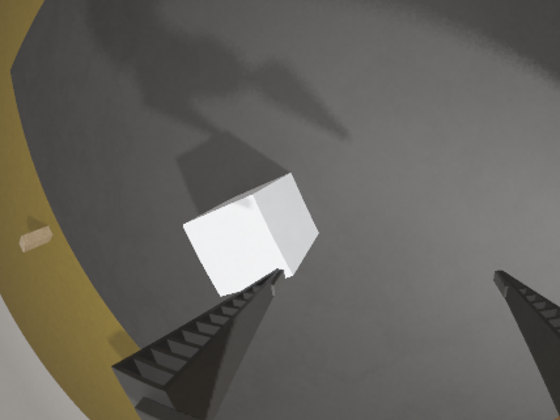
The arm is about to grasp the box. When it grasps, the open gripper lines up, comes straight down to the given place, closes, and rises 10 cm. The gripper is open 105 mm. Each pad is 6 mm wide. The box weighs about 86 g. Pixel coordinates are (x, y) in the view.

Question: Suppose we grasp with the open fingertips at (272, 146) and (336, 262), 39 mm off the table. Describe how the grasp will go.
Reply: The fingers miss it, and close on air.
